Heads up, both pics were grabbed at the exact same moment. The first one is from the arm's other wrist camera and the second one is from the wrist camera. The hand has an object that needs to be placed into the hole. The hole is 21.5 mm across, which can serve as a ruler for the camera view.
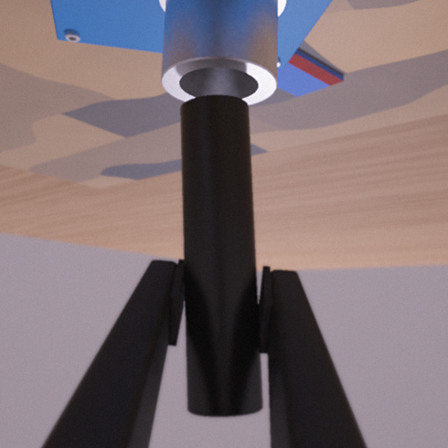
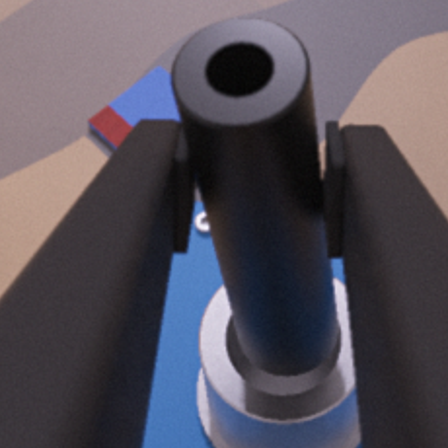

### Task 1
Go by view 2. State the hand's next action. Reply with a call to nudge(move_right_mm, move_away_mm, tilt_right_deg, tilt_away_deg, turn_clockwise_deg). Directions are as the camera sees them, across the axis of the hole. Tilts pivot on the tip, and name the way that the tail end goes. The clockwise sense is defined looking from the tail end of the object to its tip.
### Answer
nudge(-0.9, 1.2, 4, -1, 0)
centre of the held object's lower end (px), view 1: [214, 108]
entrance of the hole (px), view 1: [218, 85]
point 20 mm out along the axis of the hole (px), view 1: [216, 156]
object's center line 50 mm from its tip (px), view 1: [221, 300]
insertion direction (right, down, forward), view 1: [0.04, -0.98, 0.20]
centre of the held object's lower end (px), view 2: [287, 326]
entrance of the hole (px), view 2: [283, 337]
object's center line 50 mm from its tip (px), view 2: [259, 176]
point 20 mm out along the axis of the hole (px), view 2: [281, 287]
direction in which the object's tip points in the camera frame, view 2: [0.11, 0.65, 0.75]
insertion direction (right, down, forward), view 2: [0.04, 0.65, 0.76]
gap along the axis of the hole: 7.0 mm
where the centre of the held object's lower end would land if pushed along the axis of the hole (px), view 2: [288, 343]
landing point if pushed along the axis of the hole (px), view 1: [215, 83]
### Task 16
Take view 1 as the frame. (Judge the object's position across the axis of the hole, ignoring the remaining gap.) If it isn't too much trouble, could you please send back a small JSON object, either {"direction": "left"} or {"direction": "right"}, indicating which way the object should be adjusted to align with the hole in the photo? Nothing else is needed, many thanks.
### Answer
{"direction": "right"}
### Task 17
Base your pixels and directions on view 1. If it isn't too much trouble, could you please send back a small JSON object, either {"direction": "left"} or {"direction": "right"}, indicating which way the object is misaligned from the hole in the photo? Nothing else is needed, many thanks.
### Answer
{"direction": "left"}
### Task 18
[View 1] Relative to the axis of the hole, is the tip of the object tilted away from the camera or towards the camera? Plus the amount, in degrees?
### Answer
0°
